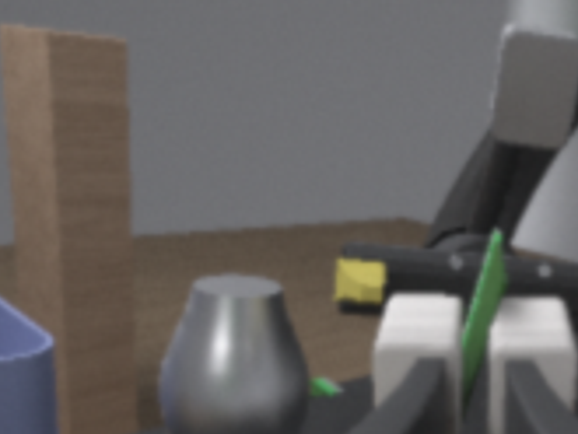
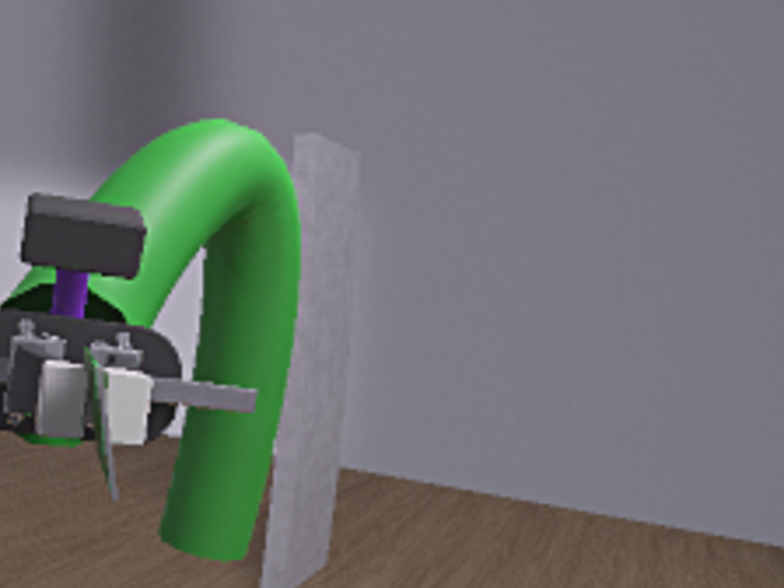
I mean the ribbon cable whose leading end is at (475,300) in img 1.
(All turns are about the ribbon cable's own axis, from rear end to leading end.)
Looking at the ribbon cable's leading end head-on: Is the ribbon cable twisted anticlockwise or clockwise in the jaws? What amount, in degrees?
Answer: anticlockwise, 15 degrees
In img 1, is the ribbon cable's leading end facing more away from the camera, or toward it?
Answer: away
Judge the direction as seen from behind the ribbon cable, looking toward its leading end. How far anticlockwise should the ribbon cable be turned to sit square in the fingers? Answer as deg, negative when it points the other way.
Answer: 15
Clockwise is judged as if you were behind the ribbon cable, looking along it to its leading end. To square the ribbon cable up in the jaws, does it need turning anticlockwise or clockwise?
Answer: anticlockwise
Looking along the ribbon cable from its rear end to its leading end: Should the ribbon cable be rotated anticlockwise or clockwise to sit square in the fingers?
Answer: anticlockwise
